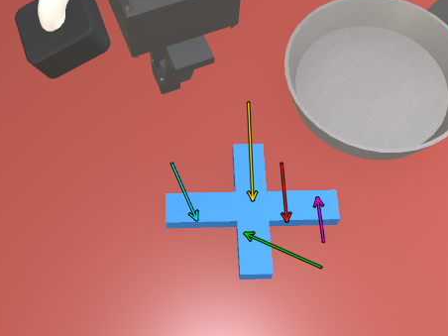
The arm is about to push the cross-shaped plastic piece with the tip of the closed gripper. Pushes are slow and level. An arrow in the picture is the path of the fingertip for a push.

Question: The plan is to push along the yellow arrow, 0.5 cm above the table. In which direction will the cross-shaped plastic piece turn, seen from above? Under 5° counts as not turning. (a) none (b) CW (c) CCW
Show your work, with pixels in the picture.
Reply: The push goes from [248, 102] to [252, 199].
In the picture, it goes mostly down.
The center of mass is at [251, 209].
The push's line passes through the center of mass.
Pushing down, through the center of mass, slides it with almost no turn.
Answer: a
